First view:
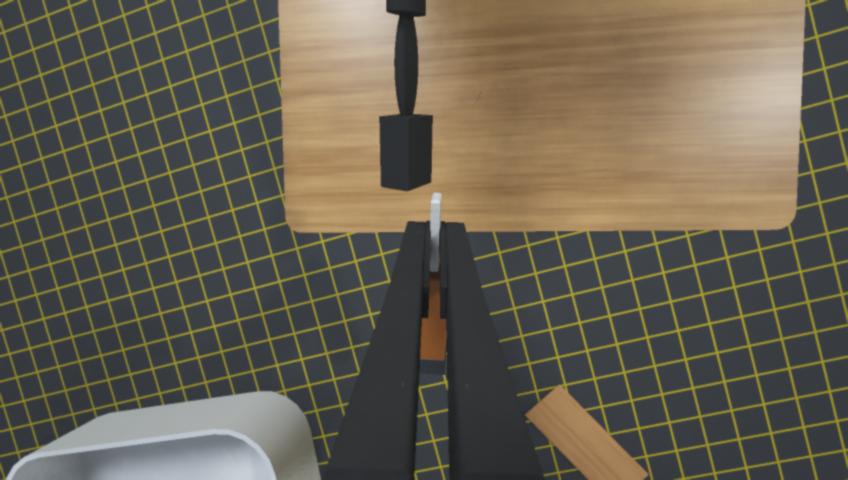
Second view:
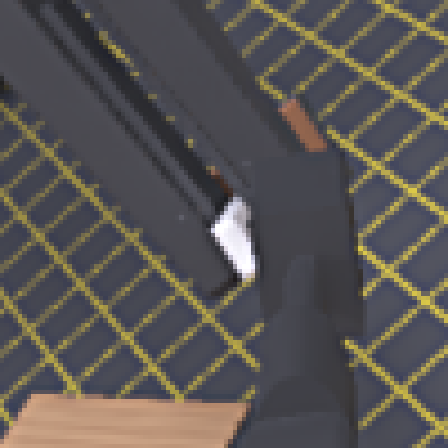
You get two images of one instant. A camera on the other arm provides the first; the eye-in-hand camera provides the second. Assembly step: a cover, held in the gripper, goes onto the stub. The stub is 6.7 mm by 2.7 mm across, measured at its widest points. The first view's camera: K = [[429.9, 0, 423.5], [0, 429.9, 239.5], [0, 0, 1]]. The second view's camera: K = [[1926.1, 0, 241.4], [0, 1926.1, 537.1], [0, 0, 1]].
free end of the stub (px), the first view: [436, 196]
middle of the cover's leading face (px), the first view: [406, 184]
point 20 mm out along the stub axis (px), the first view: [438, 130]
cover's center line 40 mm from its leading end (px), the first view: [406, 40]
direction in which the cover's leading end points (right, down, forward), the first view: [-0.01, 0.93, 0.36]
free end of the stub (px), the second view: [238, 250]
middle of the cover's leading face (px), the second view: [307, 215]
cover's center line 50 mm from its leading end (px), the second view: [306, 396]
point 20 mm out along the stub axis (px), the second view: [213, 291]
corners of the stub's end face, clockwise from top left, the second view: [219, 233], [229, 226], [257, 267], [247, 273]
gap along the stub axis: 0.30 cm
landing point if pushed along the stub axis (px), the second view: [310, 209]
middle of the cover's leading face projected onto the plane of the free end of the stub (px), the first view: [406, 193]
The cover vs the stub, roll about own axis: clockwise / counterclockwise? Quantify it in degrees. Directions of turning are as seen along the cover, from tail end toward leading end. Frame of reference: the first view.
clockwise, 26 deg
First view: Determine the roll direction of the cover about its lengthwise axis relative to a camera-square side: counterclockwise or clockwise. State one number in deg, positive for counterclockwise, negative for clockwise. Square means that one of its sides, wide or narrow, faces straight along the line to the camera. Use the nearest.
-34
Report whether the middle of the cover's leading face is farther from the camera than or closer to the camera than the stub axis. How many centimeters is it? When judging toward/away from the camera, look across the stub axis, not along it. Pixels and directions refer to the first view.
farther, 0.16 cm
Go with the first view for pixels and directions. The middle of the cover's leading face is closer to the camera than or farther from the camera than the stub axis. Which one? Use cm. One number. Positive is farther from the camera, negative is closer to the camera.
0.16
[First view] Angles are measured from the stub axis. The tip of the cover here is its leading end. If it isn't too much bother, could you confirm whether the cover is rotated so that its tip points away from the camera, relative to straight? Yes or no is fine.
No
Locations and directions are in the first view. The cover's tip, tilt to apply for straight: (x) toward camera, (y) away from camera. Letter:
y
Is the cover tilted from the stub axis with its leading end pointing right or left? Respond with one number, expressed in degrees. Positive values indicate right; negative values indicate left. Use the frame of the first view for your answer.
0
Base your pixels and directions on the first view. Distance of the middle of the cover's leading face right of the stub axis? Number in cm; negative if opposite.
-0.91
